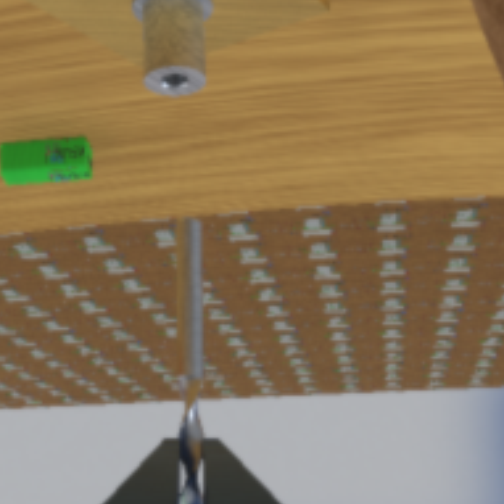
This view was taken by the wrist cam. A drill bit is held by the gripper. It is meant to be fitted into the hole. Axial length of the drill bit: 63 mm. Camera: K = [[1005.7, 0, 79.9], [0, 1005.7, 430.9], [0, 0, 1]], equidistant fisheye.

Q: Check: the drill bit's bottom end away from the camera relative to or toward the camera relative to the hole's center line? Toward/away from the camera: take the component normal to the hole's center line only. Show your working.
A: Leading end at (188, 220), hole at (175, 81)
Gap along the axis ≈ 30.0 mm
Pushed straight in, it lands at (183, 71)
Its miss has a component of 9.7 px toward the camera
Scale that way ≈ 2.54 px/mm
Offset = 9.7 / 2.54 = 3.8 mm
Answer: Toward

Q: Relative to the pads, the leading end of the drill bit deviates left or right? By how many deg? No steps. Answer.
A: 0°

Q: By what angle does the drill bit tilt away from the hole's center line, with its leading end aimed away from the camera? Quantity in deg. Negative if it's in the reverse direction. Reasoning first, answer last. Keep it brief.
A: If it were straight, the drill bit would be seen about 69° from end-on
It's seen about 75° from end-on
Its back end leans 75 - 69 = 6° away from the camera, so its leading end points toward the camera
Answer: -6

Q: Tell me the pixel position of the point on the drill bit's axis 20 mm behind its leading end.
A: (190, 332)

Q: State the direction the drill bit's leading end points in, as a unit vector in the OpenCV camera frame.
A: [0.00, -1.00, 0.06]

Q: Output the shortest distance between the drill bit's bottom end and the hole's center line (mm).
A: 4.2
